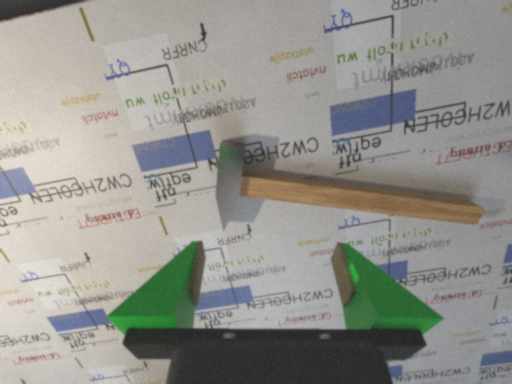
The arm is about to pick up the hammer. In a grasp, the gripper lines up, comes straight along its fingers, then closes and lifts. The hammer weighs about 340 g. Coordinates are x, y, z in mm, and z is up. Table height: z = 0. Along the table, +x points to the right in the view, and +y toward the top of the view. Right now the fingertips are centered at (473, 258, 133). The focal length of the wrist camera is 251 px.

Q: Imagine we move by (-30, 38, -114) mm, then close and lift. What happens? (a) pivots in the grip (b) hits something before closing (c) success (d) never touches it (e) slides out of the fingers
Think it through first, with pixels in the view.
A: Open fingertips: (190, 137) and (267, 138)
Their height above the table: 18 mm
Way in: clear.
The fingers overlap it by 8 mm from their tips.
Width at the pads: 23 mm
Once gripped, the pads press on it head-on.
Weight: about 340 g
Center of mass: (251, 182)
The pads can hold that.
Answer: c

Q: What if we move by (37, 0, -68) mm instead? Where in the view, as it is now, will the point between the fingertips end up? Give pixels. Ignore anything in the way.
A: (310, 198)

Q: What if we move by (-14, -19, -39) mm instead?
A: (245, 239)
